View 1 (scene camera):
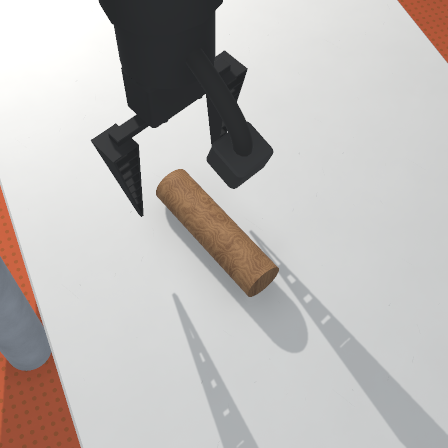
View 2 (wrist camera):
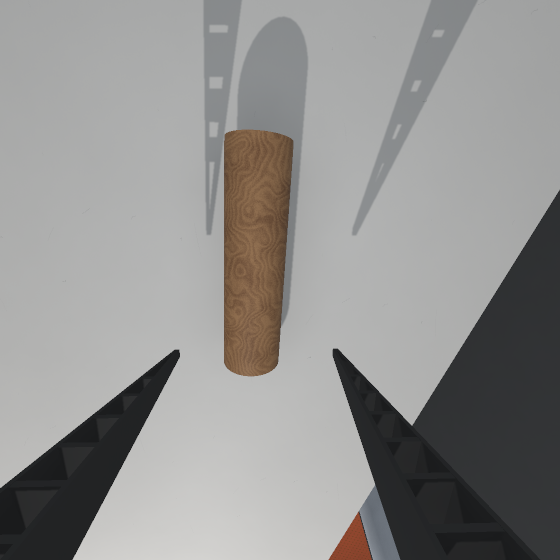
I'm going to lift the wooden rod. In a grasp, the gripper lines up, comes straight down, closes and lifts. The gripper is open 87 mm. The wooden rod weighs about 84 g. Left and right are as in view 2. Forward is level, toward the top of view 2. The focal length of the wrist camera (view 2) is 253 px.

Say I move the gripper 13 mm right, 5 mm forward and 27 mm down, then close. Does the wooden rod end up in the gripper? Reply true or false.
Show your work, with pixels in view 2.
Open fingertips: [212, 322] and [342, 322]
Their height above the table: 14 mm
Way in: clear.
The fingers overlap it by 22 mm from their tips.
Width at the pads: 36 mm
Once gripped, the pads press on it head-on.
Weight: about 84 g
Center of mass: [255, 262], 42 mm horizontally from the middle of where it's gripped
The pads can hold that.
Answer: true

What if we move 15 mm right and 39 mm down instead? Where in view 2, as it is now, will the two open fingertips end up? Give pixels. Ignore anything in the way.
[221, 322] and [341, 321]
